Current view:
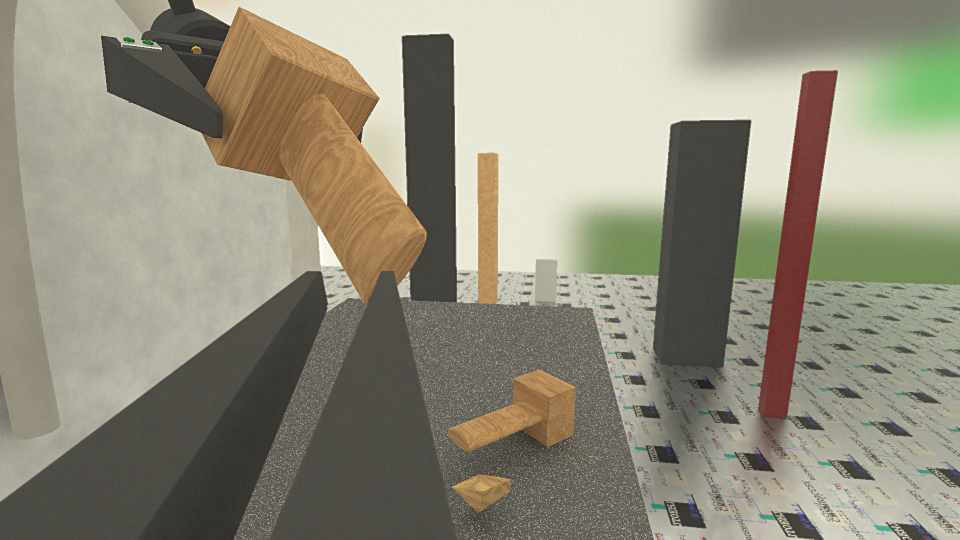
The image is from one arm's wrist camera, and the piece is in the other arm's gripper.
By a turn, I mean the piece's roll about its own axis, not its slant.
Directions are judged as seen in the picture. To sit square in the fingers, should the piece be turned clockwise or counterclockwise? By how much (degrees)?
counterclockwise, 16 deg
